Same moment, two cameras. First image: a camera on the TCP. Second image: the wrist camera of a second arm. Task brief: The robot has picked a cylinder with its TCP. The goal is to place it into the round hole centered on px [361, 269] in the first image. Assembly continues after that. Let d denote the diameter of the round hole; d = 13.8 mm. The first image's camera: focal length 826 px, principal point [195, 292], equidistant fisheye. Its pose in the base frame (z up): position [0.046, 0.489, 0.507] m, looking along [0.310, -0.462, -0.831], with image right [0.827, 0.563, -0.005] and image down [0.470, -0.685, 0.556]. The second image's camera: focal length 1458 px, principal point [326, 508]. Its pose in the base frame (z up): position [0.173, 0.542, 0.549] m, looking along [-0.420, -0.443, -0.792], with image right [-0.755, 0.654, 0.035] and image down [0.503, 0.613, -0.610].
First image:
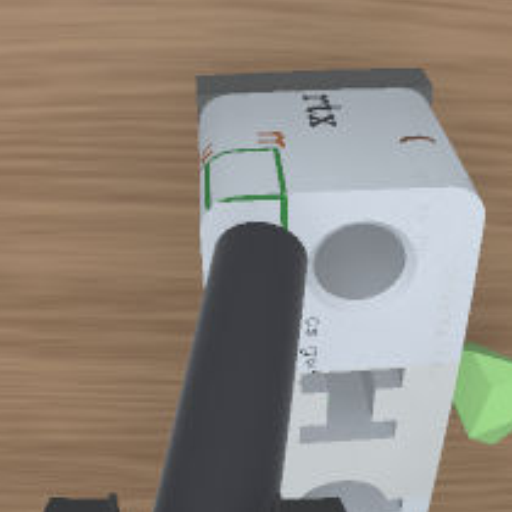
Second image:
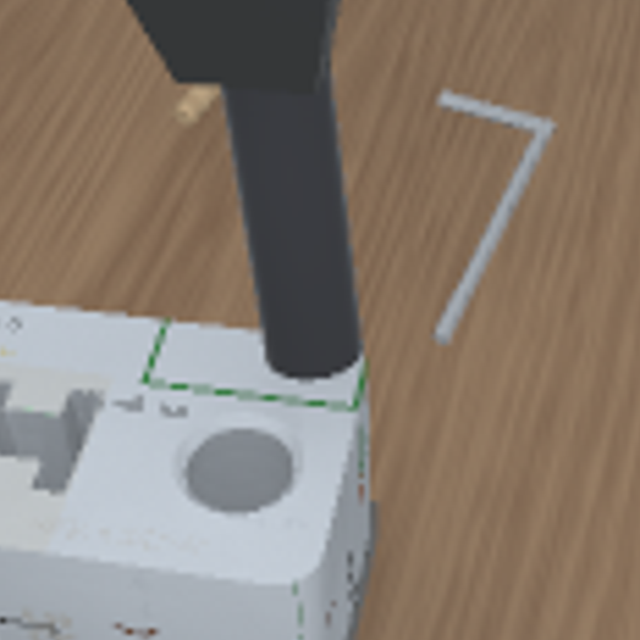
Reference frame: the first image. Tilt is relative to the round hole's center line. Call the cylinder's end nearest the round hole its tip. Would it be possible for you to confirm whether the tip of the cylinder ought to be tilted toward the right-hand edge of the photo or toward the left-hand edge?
It ought to be tilted toward the left-hand edge.
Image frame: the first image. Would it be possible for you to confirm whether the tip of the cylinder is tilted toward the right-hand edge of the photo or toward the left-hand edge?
It is tilted toward the right-hand edge.
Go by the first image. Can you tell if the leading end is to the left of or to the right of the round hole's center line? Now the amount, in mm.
left, 13.5 mm
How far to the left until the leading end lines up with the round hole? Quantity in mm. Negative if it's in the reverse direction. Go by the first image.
-13.5
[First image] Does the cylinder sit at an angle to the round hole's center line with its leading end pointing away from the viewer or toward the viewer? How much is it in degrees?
toward, 5°
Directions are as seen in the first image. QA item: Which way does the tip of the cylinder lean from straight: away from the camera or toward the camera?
The tip leans 5° toward the camera.
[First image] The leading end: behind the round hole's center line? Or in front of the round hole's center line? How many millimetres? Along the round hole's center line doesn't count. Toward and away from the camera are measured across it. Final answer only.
in front, 9.5 mm
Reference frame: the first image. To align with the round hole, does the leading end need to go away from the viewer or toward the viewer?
away
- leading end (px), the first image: [260, 258]
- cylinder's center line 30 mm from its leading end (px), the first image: [228, 443]
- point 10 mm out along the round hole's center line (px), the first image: [372, 312]
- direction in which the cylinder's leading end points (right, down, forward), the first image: [0.17, -0.70, 0.69]
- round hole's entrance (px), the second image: [238, 462]
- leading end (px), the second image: [314, 351]
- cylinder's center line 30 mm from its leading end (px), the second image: [283, 133]
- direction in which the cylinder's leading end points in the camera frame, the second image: [0.11, 0.76, 0.64]
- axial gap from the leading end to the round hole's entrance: 5.8 mm
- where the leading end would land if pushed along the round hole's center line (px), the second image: [316, 382]
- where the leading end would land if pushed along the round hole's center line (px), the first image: [257, 234]
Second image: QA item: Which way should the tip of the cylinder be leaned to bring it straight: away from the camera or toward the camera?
The tip should be leaned 12° away from the camera.
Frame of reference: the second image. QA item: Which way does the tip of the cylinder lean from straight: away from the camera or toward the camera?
The tip leans 12° toward the camera.
